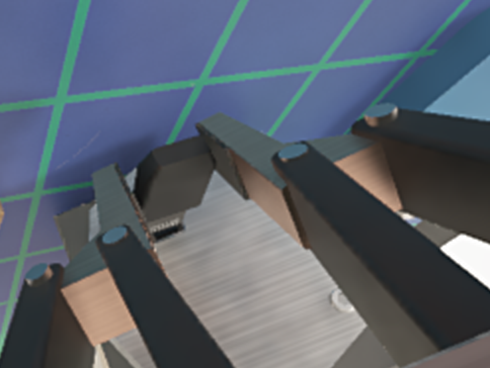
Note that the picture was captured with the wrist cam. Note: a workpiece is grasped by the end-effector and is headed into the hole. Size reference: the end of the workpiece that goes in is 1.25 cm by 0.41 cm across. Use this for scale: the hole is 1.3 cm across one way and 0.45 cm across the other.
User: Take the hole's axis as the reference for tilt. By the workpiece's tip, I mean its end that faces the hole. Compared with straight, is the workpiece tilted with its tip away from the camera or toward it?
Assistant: It's tilted with its tip toward the camera.
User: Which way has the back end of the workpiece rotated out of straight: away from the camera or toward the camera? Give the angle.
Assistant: Away from the camera, 3.0°
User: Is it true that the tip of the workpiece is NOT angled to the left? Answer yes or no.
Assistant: no
